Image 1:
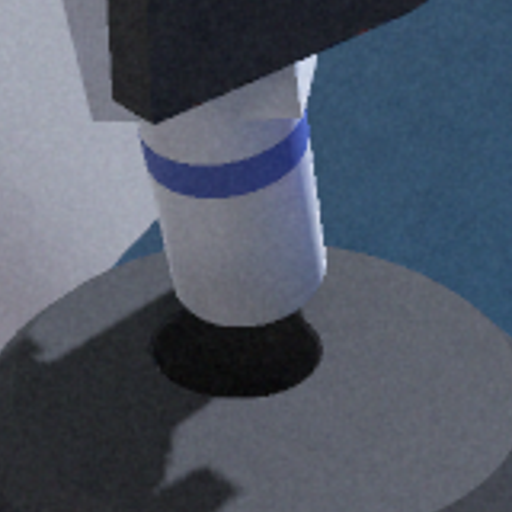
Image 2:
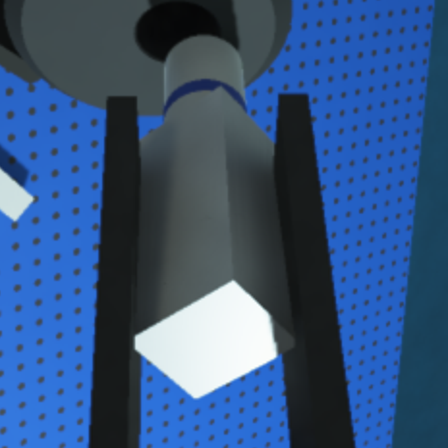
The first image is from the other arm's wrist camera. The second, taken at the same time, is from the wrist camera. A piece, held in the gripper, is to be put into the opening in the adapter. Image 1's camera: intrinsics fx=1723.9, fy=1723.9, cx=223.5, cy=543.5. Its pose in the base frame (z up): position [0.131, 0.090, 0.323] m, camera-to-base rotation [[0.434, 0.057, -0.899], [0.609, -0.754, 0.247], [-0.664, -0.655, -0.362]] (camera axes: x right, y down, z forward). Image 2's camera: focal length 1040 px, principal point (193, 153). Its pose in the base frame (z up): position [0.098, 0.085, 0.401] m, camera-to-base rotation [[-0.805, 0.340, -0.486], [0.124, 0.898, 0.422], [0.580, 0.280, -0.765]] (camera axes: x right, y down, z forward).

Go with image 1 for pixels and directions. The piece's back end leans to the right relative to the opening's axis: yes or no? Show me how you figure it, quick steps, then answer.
Tip at (250, 276)
10 mm back along its center line: (229, 159)
If it were straight, that would be at (254, 144)
The difference has a component of 24.9 px to the left
At about 15.48 px/mm, that's 24.9 / 15.48 = 1.6 mm
Its back end leans asin(1.6 / 10) = 9° that way, so its tip points to the right
Answer: no

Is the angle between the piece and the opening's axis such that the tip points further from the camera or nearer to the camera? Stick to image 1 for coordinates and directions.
further

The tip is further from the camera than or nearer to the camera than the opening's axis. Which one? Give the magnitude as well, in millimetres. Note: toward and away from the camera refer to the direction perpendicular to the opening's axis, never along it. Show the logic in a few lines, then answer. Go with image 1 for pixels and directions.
Image 1: tip at (250, 276), opening at (235, 347)
Image 2: tip at (203, 67), opening at (177, 33)
Let g be the gap along the axis, d the offset away from image 1's camera, and s the offset to the right in image 1
s ≈ 0.8 mm
In image 1 it looks 4.9 mm out along the axis: 0.82 g + 0.57 d = 4.9
In image 2 it looks 3.4 mm across the axis (right is positive): 0.74 d - 0.68 s = 3.4
Solving: g = 2.3 mm, d = 5.3 mm
Answer: 5.3 mm further
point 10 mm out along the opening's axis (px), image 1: (239, 216)
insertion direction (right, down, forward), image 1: [-0.02, 0.75, 0.66]
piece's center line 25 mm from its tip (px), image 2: (207, 181)
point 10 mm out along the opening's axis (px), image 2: (178, 87)
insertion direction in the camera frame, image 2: [-0.02, -0.76, 0.65]
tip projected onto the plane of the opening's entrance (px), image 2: (202, 56)
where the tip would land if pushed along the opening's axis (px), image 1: (249, 302)
